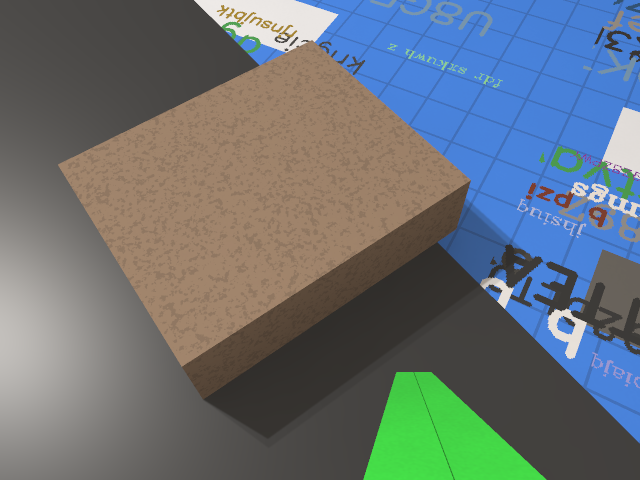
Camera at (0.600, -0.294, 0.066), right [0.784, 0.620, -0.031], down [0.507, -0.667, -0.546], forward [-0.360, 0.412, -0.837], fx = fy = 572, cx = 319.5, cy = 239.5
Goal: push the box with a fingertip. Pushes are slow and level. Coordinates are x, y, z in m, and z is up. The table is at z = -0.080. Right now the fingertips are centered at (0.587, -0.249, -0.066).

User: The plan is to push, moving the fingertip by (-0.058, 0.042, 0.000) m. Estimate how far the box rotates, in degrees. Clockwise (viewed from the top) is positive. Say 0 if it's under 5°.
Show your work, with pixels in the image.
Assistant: The push goes from (412, 390) to (326, 165).
In the image, it goes mostly up.
The center of mass is at (264, 198). Projected to the push's height, it's at (263, 192).
The push's line passes right of the center of mass.
Pushing up, right of the center of mass, turns it counterclockwise.
Answer: -27

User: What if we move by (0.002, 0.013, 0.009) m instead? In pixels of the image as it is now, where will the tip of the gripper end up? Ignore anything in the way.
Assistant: (457, 337)

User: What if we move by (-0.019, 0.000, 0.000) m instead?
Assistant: (347, 344)

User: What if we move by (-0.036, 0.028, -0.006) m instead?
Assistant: (357, 244)
